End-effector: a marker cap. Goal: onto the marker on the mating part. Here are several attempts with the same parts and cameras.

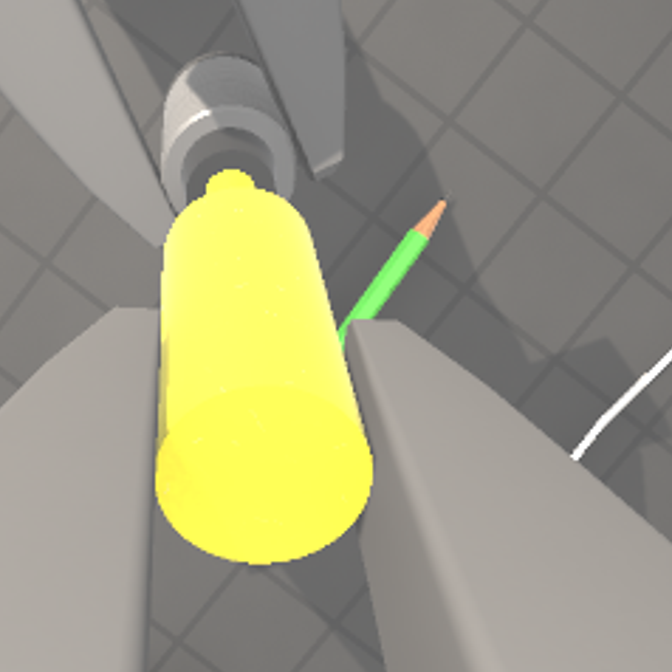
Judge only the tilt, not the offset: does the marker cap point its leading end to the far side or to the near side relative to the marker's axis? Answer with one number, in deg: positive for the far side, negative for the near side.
0
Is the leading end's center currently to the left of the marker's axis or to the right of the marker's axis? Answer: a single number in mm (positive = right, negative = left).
0
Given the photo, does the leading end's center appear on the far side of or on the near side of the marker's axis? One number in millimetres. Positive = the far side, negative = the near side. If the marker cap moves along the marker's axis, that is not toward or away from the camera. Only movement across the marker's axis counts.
0
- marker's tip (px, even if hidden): (232, 208)

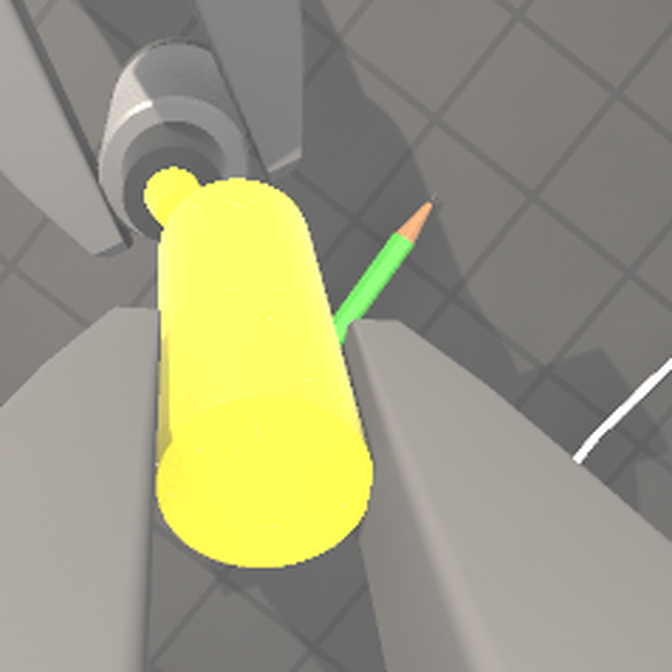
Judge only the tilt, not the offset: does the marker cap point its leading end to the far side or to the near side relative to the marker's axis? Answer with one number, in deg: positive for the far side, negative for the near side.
-2
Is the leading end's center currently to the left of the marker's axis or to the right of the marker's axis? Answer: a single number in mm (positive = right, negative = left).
8
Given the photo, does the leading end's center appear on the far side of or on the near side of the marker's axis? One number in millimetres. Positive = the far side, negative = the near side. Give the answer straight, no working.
6
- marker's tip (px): (172, 211)

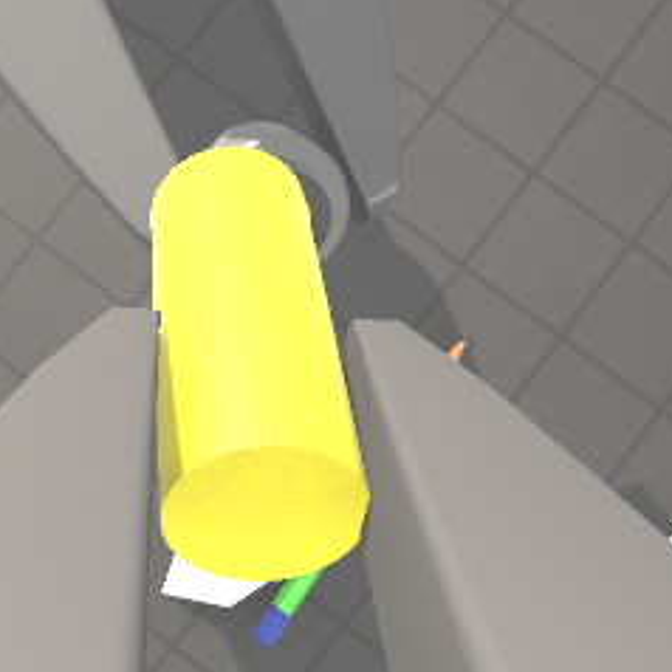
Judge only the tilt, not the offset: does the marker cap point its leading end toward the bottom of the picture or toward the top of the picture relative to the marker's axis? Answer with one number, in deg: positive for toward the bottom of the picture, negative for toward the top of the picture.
-25
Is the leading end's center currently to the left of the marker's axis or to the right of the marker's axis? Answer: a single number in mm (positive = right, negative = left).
-9
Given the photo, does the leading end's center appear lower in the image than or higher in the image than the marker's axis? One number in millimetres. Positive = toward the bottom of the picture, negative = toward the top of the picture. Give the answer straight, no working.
-3
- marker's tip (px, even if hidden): (288, 225)

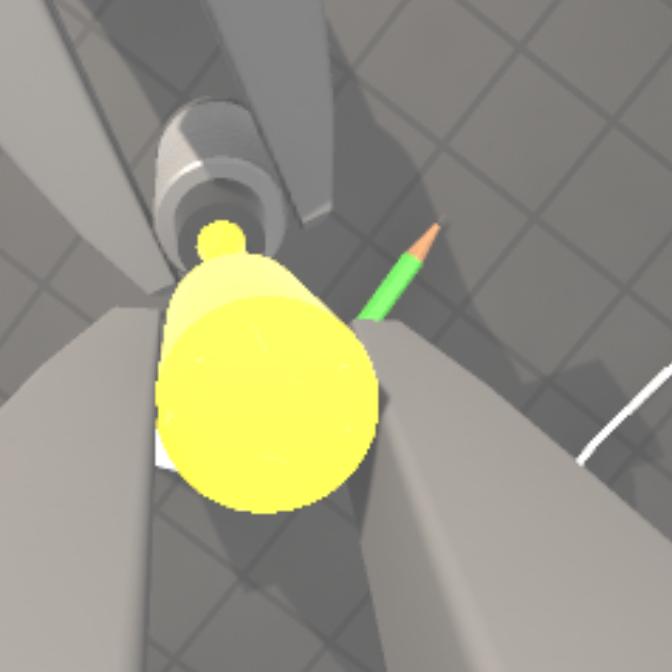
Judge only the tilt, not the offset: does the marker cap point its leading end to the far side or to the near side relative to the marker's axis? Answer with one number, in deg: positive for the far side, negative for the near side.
19
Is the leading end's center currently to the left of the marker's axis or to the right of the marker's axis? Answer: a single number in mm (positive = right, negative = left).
1
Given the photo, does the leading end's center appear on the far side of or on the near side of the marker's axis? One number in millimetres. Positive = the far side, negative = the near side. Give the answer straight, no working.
2
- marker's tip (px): (222, 260)

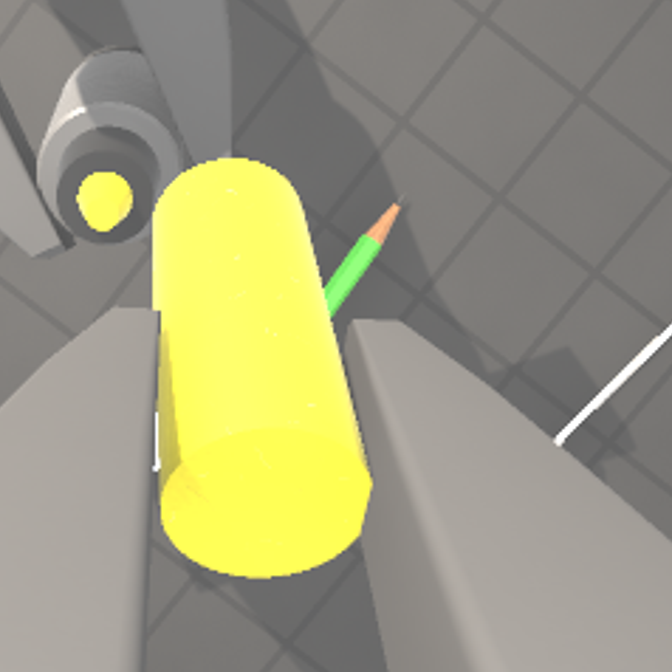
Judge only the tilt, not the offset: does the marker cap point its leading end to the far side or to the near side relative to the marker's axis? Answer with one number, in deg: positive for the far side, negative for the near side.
-9
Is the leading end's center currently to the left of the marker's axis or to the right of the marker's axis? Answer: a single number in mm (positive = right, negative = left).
17
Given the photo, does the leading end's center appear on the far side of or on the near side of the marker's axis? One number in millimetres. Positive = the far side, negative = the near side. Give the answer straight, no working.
-1
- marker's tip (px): (102, 214)
